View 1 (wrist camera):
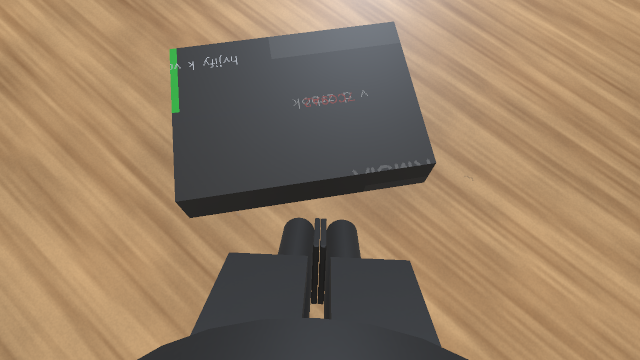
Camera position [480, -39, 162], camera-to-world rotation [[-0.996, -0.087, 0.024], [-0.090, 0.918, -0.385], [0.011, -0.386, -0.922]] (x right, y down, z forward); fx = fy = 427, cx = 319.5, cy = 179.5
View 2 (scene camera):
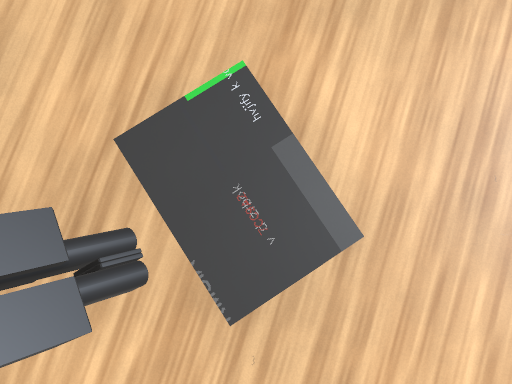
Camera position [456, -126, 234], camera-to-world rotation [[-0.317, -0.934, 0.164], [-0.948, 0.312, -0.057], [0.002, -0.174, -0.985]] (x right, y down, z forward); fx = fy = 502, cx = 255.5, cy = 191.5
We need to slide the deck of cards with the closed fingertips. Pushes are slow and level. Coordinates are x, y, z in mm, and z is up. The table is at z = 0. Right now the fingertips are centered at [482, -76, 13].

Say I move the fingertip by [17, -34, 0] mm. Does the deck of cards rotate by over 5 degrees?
Yes.

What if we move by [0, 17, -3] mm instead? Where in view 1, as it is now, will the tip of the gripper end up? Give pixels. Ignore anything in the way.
[315, 295]
